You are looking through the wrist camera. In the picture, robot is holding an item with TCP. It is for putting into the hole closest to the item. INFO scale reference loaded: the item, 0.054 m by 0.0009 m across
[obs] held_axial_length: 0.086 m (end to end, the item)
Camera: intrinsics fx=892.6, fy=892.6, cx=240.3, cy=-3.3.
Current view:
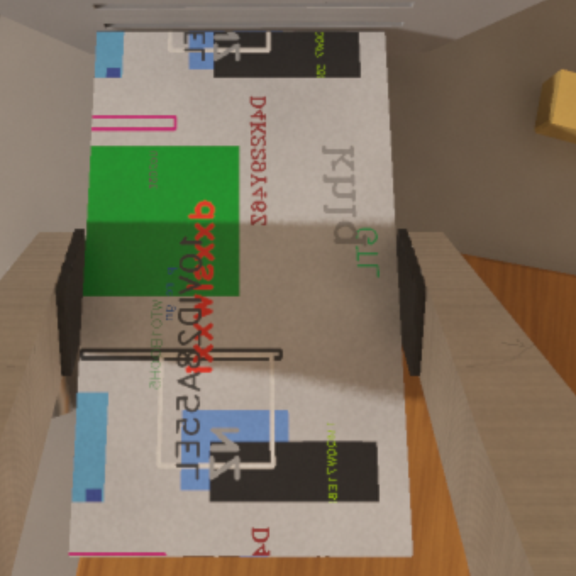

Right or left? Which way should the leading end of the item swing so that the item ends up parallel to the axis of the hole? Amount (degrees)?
0 deg

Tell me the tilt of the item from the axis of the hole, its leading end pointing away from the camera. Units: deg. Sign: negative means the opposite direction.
0

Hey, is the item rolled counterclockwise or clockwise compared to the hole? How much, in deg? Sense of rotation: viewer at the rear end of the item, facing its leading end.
clockwise, 1 deg

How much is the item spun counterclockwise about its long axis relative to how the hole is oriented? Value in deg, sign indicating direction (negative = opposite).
-1
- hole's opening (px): (253, 25)
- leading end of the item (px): (240, 31)
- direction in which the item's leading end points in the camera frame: [0.00, -0.95, 0.32]
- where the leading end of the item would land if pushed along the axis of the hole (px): (240, 26)
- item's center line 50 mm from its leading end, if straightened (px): (240, 313)
